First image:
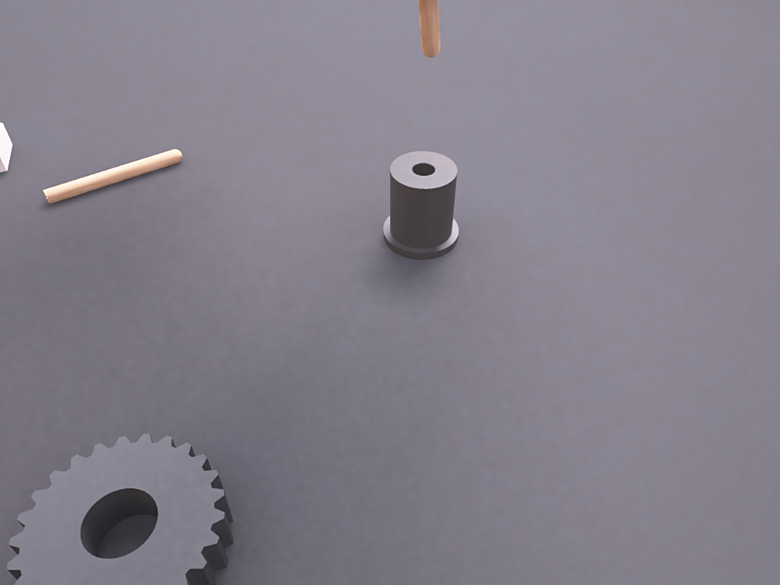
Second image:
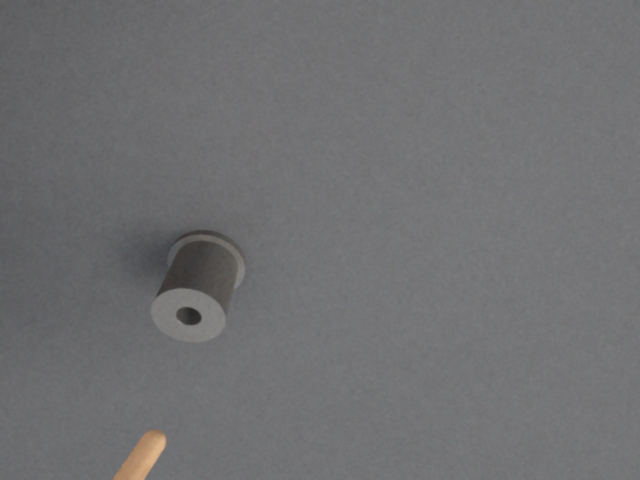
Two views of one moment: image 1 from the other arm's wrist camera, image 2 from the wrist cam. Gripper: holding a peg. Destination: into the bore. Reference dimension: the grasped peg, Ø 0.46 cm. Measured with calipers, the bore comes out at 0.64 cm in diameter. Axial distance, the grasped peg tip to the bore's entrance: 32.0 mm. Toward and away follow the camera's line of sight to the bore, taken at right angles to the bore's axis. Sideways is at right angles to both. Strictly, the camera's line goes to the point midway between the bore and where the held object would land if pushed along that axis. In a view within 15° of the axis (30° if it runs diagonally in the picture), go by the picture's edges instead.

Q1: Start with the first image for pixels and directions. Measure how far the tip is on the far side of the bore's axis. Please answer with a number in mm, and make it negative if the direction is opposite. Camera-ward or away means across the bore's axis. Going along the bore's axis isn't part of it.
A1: 2.4
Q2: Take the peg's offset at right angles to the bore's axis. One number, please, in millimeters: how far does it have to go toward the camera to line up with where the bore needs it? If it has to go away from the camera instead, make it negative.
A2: +2.4 mm
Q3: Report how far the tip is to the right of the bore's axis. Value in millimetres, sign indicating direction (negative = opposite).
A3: 0.7
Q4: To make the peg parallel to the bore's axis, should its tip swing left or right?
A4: Left
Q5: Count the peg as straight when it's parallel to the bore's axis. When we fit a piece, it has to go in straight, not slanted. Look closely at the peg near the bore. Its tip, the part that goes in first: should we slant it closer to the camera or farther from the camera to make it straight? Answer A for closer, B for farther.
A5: A
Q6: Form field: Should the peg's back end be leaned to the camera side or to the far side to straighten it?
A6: The back end should be leaned 16° to the far side.
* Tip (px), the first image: (431, 55)
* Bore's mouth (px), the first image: (423, 169)
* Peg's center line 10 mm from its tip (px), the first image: (429, 20)
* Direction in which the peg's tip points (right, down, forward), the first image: [0.10, 0.50, 0.86]
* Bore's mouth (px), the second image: (188, 316)
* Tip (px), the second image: (160, 432)
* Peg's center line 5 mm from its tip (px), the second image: (144, 455)
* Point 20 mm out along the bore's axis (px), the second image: (165, 381)
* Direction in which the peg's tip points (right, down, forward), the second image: [0.28, -0.50, 0.82]
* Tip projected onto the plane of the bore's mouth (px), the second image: (198, 317)
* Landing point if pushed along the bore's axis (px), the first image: (426, 164)
